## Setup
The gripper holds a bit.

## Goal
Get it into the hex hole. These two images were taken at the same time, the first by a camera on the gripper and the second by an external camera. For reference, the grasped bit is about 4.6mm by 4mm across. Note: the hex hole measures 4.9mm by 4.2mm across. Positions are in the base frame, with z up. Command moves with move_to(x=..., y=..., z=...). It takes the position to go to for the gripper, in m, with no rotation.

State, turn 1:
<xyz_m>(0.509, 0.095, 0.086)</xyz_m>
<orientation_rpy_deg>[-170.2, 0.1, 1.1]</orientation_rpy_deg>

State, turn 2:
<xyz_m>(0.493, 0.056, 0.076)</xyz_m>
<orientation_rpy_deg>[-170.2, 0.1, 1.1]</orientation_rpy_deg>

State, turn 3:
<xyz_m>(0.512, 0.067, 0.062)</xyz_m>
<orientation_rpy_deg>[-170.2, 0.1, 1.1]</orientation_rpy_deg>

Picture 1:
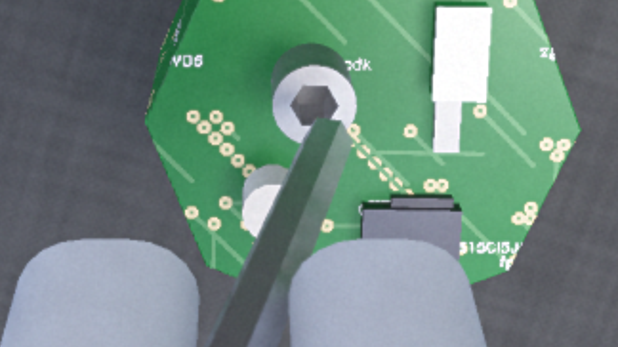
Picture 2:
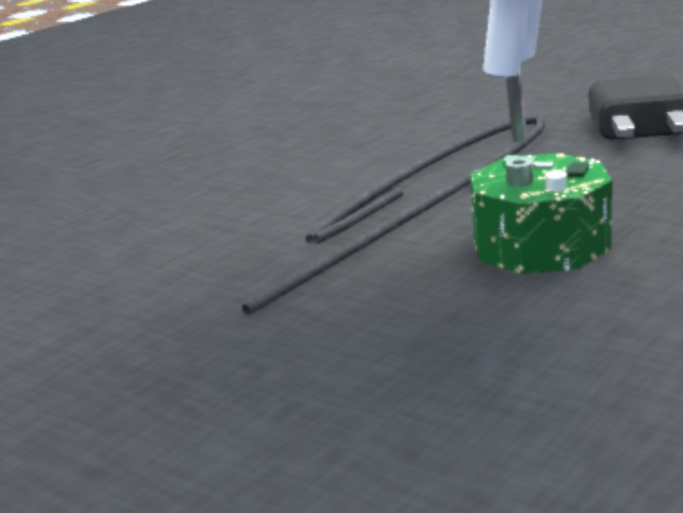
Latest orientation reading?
[-170.2, 0.1, 1.1]
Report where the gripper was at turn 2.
(0.493, 0.056, 0.076)
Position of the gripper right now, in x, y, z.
(0.512, 0.067, 0.062)
